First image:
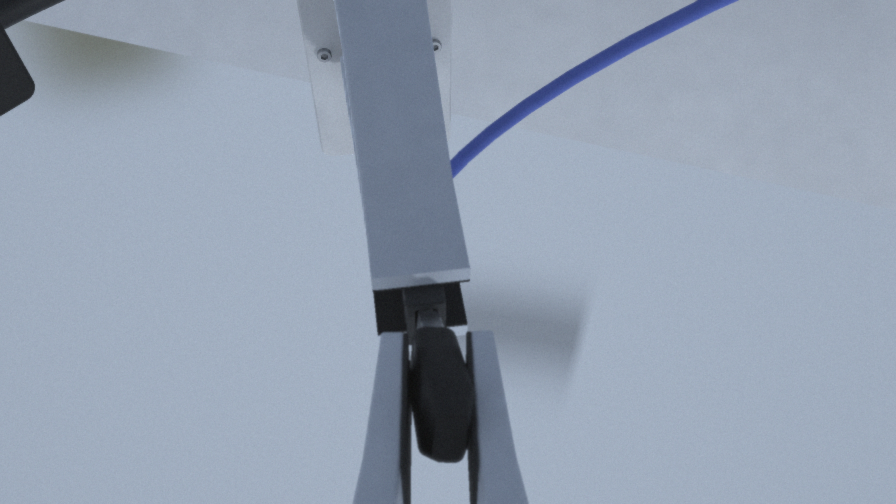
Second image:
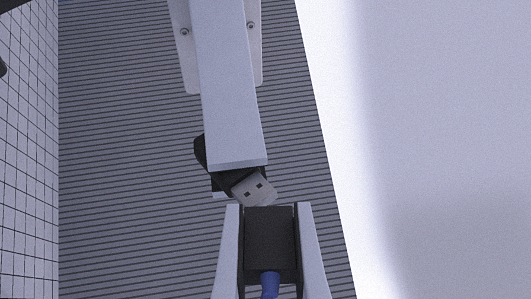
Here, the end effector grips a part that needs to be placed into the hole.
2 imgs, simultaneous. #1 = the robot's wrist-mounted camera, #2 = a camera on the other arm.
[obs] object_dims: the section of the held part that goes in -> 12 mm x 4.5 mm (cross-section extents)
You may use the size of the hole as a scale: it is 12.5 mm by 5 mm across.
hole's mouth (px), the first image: (426, 325)
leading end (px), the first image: (426, 336)
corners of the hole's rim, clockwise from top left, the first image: (414, 310), (437, 308), (437, 339), (416, 341)
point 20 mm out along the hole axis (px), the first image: (439, 407)
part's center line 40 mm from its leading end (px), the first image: (448, 432)
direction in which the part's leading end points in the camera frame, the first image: [-0.12, -0.29, 0.95]
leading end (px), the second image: (263, 203)
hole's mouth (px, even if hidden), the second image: (268, 213)
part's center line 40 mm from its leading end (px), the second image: (206, 140)
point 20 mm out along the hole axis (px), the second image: (267, 170)
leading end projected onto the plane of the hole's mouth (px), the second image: (263, 212)
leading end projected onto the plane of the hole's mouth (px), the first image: (423, 321)
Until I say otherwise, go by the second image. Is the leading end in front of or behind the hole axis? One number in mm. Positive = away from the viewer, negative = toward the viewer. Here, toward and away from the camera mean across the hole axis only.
-0.6
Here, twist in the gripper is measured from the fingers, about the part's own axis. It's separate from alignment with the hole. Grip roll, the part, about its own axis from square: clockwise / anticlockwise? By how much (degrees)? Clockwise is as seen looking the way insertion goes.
clockwise, 7°
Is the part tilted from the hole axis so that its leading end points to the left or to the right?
right
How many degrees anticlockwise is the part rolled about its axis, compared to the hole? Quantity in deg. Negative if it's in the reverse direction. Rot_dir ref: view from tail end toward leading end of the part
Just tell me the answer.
-10
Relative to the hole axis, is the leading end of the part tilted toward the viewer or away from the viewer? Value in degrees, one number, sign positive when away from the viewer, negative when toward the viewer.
0
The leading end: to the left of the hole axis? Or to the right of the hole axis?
left
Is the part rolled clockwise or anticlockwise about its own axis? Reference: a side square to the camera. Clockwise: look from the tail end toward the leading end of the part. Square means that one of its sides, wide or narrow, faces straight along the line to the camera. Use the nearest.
anticlockwise
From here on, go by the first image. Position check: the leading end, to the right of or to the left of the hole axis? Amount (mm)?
left, 0.5 mm
